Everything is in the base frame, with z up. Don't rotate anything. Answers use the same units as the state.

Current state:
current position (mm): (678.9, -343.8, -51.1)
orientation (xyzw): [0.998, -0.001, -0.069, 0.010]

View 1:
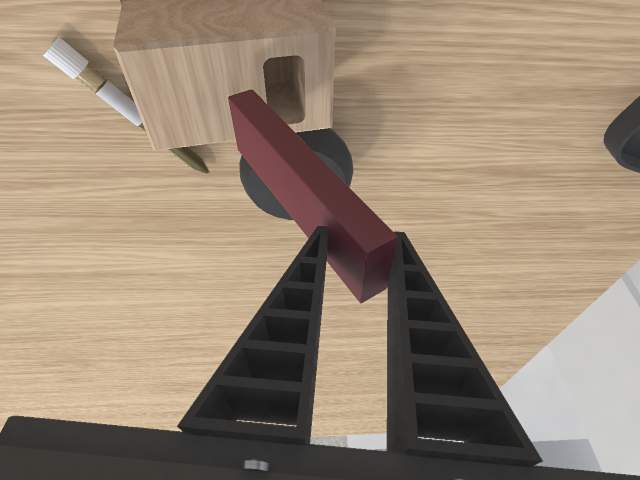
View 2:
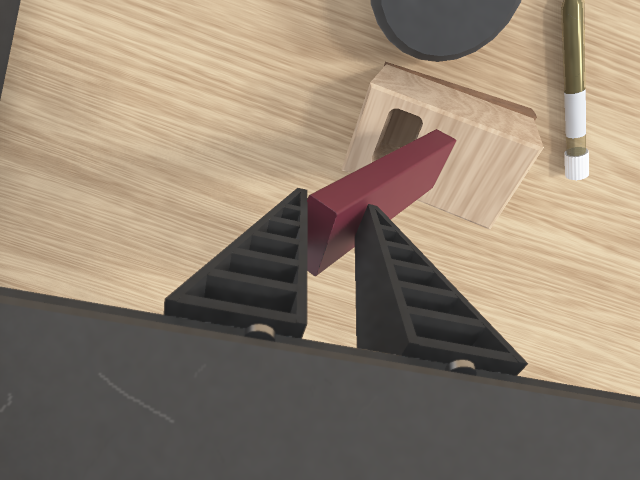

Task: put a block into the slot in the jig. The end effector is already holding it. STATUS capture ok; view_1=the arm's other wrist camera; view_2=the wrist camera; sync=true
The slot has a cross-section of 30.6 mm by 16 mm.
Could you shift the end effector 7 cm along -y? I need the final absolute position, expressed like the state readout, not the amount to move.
(678.9, -413.8, -51.1)
